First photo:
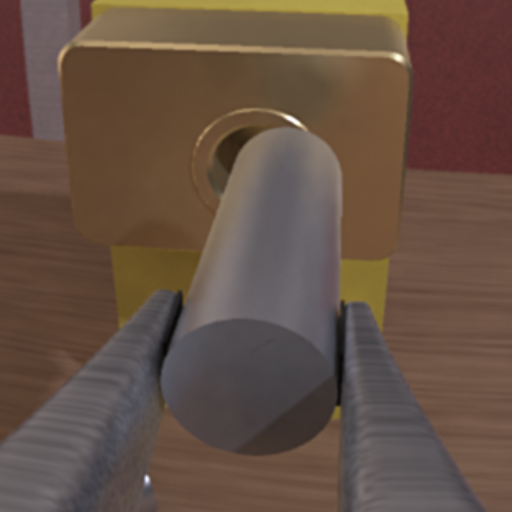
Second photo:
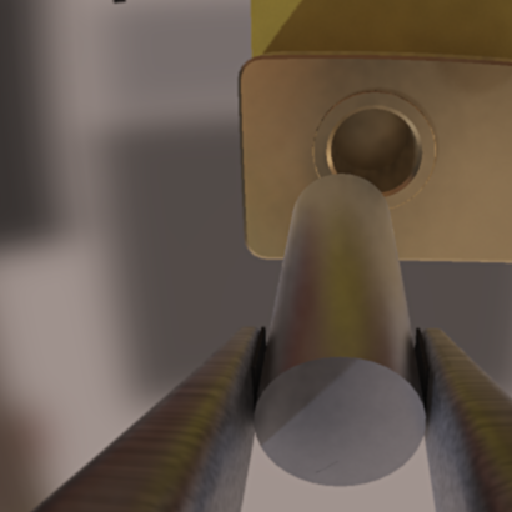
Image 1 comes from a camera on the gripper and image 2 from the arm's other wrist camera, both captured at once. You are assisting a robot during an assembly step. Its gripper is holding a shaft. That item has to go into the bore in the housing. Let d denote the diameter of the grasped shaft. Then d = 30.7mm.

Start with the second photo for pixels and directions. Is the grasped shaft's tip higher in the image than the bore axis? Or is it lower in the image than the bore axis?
Lower
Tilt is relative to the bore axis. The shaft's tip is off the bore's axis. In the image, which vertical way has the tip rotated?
Up
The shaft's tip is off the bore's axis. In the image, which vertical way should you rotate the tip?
Down
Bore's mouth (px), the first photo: [258, 171]
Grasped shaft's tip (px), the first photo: [287, 178]
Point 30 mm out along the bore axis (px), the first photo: [247, 217]
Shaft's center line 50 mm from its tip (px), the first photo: [271, 264]
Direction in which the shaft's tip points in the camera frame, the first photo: [0.06, -0.26, 0.96]
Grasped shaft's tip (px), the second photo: [341, 220]
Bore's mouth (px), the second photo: [374, 152]
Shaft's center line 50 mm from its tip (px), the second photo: [340, 298]
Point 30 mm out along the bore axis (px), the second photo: [379, 170]
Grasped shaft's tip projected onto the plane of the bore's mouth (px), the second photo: [341, 192]
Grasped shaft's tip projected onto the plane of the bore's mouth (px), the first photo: [294, 130]
